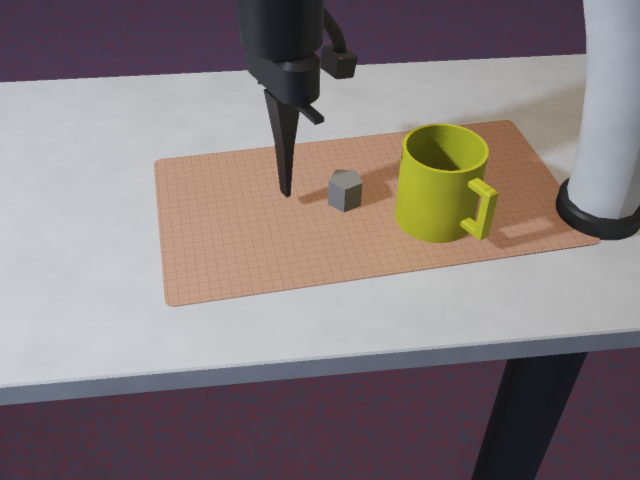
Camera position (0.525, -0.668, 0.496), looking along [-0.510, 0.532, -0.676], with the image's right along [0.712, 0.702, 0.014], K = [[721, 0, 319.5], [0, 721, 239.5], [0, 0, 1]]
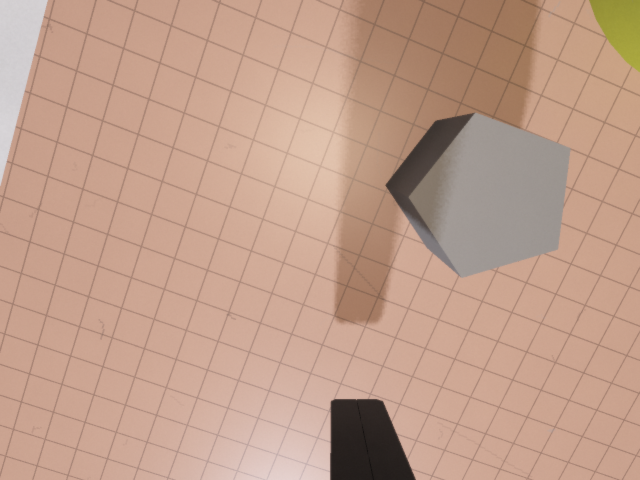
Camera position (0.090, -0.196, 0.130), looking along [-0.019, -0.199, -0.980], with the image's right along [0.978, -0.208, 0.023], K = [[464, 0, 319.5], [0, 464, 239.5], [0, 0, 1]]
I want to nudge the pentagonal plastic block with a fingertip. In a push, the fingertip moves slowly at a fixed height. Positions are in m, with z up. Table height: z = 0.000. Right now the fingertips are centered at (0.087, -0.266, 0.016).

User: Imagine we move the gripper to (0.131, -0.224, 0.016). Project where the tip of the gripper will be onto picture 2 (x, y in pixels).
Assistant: (493, 221)

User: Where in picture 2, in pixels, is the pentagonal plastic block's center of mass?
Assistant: (470, 191)

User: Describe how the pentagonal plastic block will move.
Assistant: It slides, and turns counterclockwise by about 15° (seen from above).
